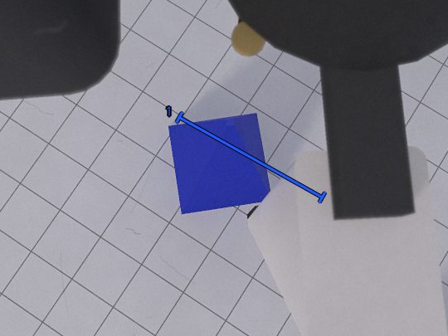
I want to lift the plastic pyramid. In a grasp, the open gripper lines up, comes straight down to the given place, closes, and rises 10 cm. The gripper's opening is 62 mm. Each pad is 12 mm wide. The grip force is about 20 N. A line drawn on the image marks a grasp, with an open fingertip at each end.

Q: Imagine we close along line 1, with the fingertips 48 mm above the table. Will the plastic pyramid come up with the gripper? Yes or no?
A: Yes
